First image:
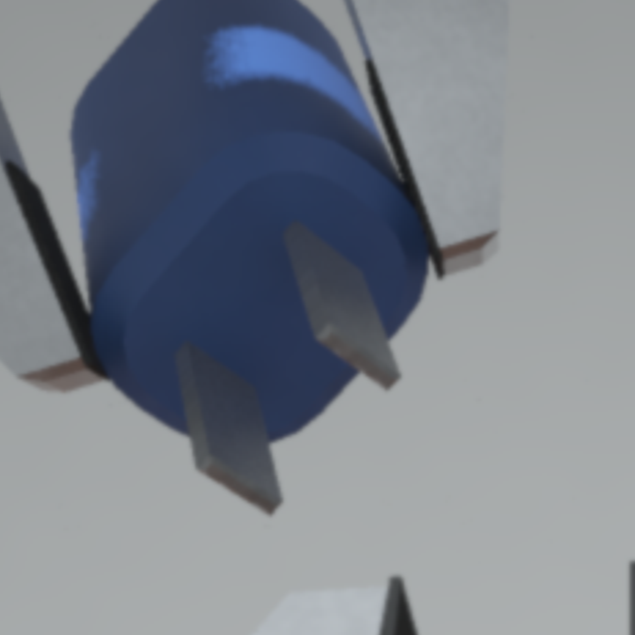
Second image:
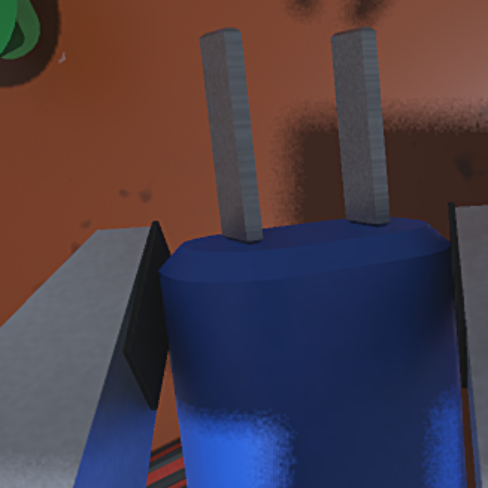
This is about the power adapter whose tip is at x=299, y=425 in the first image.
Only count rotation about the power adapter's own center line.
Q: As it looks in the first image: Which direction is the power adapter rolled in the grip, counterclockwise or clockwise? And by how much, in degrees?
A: counterclockwise, 31 degrees
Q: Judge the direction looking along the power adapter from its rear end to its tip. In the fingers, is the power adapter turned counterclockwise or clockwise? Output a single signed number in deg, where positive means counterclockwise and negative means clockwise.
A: -31
